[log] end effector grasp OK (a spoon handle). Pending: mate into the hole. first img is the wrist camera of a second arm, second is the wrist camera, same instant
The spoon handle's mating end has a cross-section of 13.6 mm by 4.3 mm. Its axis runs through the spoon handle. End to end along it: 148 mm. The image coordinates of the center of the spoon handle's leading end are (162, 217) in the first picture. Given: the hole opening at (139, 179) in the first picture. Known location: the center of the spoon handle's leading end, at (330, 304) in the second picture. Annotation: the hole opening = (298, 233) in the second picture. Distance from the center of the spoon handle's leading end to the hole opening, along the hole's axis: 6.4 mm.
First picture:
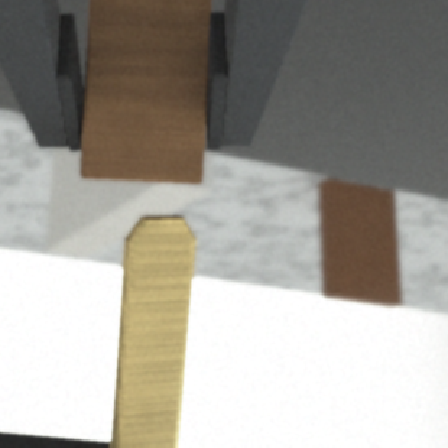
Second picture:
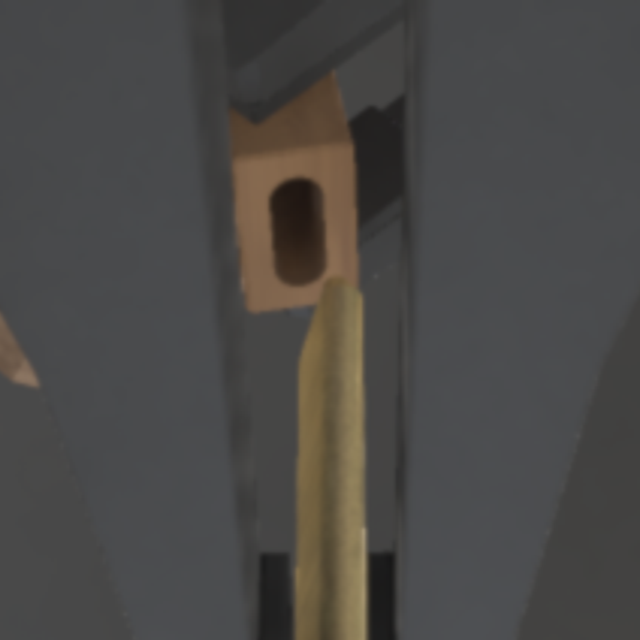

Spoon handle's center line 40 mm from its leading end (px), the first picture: (146, 427)
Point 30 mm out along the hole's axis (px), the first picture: (131, 346)
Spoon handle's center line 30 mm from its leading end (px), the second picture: (329, 531)
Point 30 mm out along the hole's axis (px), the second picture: (346, 451)
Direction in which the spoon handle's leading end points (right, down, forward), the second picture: [-0.01, -0.84, 0.54]
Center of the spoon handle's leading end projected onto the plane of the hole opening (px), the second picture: (320, 261)
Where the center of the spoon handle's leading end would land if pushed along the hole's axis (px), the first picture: (164, 181)
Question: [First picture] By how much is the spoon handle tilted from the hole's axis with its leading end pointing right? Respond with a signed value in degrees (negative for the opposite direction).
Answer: 1
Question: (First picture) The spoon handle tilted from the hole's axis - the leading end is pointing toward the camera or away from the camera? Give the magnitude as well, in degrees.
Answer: Toward, 9°
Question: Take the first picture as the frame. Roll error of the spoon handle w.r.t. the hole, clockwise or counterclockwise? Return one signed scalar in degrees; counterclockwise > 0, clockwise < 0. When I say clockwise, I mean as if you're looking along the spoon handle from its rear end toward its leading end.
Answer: -16
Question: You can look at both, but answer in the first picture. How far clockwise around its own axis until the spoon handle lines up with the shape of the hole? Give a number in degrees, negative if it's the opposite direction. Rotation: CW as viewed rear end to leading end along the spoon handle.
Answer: -16
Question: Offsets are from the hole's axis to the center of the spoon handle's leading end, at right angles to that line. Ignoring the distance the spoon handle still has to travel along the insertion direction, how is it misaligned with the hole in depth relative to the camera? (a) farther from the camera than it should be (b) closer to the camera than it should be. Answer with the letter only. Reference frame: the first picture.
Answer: b
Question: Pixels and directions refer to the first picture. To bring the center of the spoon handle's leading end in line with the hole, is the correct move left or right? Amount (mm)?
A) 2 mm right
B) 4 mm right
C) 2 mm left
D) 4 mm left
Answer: D
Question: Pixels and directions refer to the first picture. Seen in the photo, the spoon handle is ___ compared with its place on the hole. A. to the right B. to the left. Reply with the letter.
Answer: A
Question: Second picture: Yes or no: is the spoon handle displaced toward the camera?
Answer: No
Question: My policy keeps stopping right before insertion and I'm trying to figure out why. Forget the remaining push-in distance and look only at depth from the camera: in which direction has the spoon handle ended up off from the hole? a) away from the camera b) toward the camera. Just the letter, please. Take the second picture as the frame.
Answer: a
